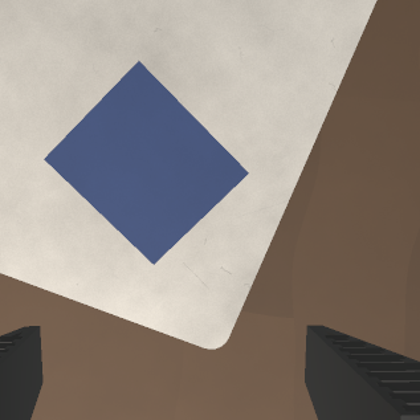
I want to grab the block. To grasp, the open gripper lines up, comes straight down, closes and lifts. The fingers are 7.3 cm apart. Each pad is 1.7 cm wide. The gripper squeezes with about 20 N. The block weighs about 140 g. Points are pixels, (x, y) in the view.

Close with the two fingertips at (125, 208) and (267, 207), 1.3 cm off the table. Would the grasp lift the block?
No
